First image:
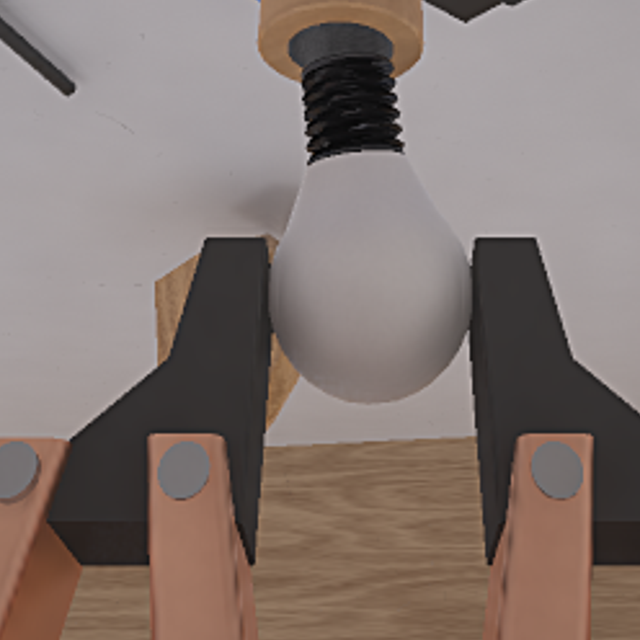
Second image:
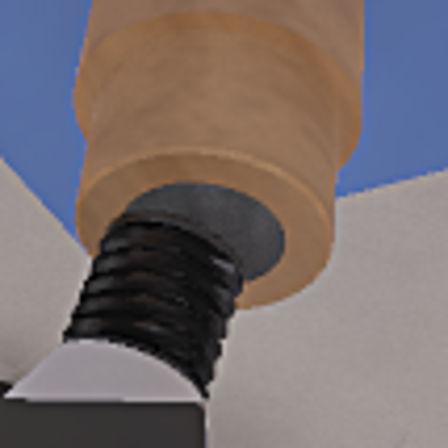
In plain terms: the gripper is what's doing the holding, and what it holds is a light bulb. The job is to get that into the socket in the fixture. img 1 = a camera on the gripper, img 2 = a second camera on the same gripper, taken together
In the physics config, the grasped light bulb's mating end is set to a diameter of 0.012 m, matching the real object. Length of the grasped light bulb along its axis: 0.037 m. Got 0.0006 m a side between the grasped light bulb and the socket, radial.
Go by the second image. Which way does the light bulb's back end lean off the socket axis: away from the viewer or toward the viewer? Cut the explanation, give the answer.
Away
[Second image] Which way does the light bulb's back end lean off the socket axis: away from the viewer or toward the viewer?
Away
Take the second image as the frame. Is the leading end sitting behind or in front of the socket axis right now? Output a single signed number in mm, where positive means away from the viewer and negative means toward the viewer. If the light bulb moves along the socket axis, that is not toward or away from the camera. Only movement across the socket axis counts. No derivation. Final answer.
0.7
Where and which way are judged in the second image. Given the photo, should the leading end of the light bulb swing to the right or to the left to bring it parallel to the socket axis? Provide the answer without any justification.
Left
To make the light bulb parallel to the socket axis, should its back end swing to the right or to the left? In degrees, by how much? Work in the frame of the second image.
11° right
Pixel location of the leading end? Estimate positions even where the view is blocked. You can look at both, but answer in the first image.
(346, 67)
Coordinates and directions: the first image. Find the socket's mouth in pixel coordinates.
(340, 50)
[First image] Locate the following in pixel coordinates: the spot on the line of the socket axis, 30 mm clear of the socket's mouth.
(335, 301)
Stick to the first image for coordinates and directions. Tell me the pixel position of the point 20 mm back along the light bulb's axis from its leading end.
(364, 234)
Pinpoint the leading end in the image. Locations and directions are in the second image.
(175, 252)
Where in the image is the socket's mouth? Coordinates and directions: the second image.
(201, 236)
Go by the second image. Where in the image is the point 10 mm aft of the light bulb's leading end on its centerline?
(135, 362)
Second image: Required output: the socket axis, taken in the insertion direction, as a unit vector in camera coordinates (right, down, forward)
[0.15, -0.67, 0.73]
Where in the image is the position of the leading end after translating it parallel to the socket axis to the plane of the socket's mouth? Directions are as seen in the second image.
(177, 238)
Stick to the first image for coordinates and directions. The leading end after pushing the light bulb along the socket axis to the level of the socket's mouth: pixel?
(346, 58)
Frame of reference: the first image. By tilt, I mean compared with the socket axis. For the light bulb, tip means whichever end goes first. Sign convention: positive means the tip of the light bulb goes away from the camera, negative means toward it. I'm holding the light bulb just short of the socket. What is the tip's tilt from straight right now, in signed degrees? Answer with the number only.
-11
